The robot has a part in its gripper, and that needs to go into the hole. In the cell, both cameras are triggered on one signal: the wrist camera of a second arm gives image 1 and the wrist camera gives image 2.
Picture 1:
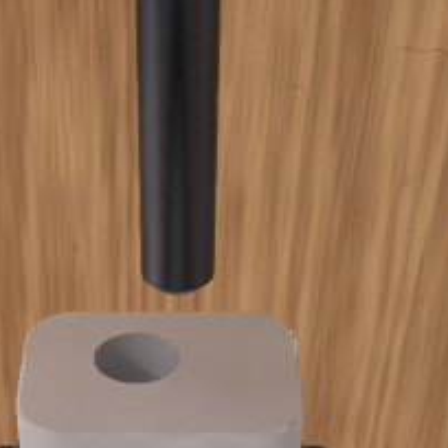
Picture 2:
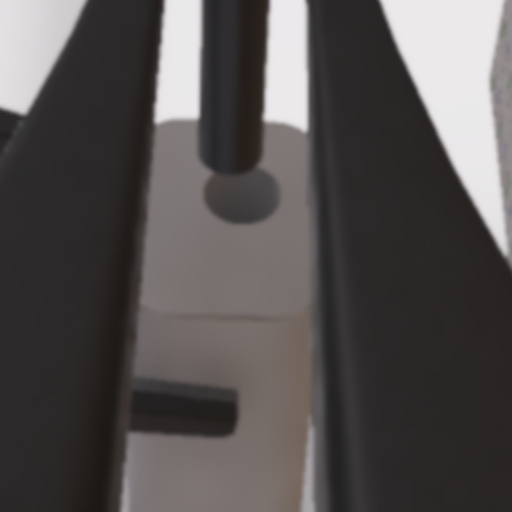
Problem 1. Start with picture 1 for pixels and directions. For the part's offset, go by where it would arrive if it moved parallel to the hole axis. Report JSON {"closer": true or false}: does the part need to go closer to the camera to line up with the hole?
{"closer": false}

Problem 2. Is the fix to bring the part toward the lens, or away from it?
Away from the lens, 2 mm.

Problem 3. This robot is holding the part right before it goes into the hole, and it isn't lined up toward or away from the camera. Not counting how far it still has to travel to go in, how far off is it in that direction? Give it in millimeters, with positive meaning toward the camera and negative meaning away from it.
+2 mm

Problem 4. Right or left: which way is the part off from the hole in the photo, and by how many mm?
Right, 6 mm

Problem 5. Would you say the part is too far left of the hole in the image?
No

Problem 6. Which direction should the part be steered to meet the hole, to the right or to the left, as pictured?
It should be steered to the left.
